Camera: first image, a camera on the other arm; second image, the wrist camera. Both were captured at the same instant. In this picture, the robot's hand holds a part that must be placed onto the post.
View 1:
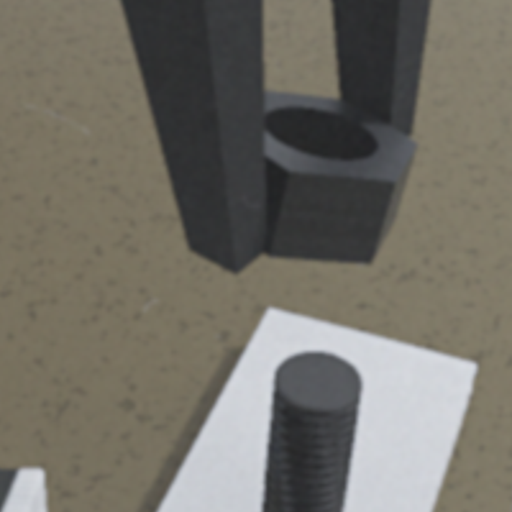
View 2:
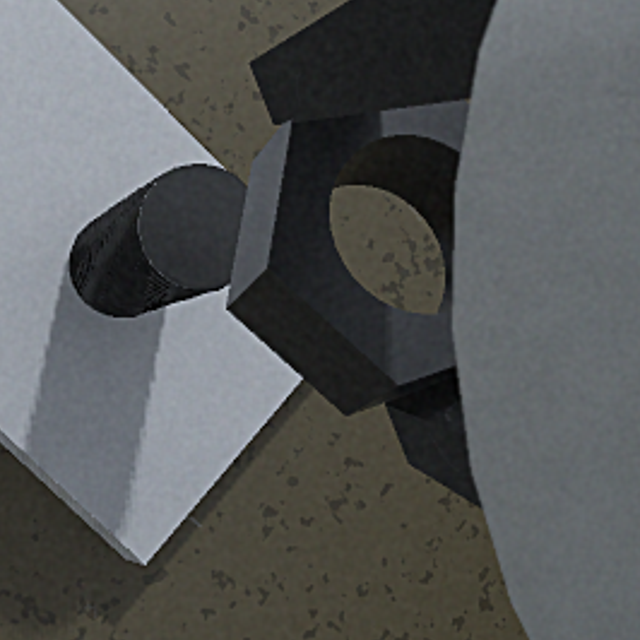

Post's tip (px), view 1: (318, 378)
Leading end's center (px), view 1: (299, 215)
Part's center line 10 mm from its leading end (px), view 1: (314, 154)
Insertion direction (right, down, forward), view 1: [-0.04, 0.66, 0.75]
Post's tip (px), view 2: (202, 225)
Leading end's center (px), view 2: (365, 266)
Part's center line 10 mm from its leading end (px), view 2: (403, 234)
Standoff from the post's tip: 39 mm
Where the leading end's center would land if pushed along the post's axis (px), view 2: (241, 302)
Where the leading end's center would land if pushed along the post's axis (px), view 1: (281, 409)
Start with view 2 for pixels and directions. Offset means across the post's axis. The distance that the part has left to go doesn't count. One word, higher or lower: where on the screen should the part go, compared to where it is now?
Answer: higher
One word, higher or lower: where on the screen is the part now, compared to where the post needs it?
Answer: lower
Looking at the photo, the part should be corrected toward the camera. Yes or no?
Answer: Yes
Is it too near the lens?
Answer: No
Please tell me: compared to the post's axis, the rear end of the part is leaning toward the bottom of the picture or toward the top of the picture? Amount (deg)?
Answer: 10 deg up
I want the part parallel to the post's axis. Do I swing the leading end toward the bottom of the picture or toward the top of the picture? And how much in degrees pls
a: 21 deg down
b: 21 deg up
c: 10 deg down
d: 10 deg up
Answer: d
